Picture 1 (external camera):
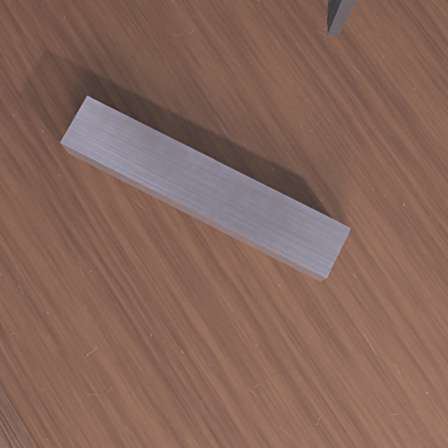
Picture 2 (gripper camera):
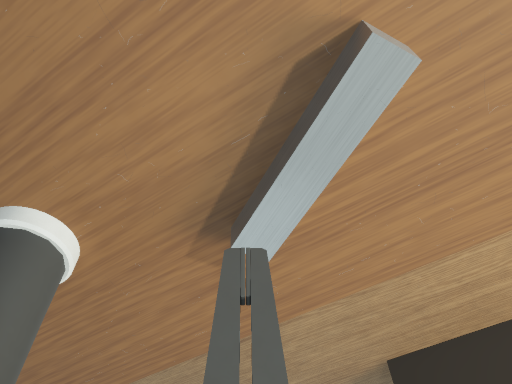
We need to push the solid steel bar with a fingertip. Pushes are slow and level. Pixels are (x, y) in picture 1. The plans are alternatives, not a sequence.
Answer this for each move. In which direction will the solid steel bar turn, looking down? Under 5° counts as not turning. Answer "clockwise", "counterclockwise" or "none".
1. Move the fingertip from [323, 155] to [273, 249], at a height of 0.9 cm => clockwise
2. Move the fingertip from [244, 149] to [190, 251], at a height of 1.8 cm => clockwise
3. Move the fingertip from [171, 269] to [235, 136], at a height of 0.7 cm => counterclockwise
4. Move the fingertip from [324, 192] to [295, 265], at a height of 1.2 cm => clockwise
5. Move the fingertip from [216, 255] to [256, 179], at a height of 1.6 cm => counterclockwise
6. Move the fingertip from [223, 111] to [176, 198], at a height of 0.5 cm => counterclockwise
